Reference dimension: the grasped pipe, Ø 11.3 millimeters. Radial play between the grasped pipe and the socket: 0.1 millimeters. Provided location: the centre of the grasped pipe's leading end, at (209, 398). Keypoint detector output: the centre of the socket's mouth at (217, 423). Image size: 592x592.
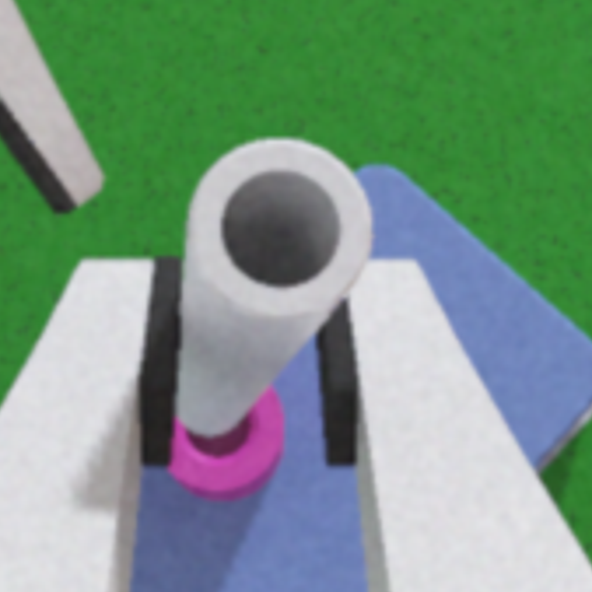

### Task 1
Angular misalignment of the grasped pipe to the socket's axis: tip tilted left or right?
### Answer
Left

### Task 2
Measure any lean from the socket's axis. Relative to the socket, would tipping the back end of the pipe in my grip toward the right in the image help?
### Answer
No

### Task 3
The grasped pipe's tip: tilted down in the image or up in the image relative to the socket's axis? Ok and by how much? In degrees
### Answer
Up, 5 degrees

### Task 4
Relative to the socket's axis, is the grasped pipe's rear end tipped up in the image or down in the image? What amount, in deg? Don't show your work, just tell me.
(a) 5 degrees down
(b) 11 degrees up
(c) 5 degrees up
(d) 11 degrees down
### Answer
a

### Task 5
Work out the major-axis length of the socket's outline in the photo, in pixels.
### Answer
68 px

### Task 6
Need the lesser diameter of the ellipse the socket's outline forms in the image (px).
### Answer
67 px

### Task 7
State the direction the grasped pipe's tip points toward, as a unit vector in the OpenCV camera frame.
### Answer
[-0.06, 0.19, 0.98]

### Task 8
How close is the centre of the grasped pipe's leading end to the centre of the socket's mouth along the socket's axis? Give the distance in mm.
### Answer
Can't tell exactly from nearly end-on: probably 10 to 36 mm. A look from the side would settle it.

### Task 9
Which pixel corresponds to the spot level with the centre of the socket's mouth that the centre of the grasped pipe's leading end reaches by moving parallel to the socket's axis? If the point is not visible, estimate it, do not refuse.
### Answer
(218, 423)

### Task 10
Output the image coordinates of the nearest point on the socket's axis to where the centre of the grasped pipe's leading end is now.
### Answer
(208, 398)

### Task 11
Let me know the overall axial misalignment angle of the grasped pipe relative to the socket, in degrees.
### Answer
7 degrees
